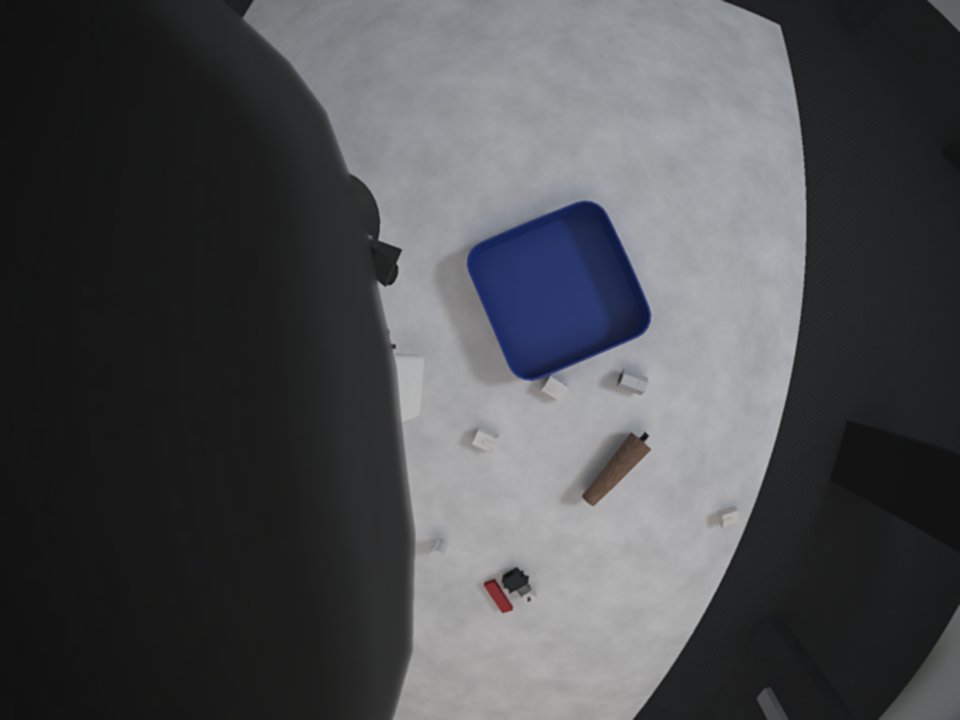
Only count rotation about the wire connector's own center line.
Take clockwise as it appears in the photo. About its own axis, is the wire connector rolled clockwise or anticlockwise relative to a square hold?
Clockwise
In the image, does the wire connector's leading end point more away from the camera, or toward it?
Away
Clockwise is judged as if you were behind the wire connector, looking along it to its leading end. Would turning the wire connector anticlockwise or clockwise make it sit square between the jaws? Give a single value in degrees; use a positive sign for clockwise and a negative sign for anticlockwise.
-5
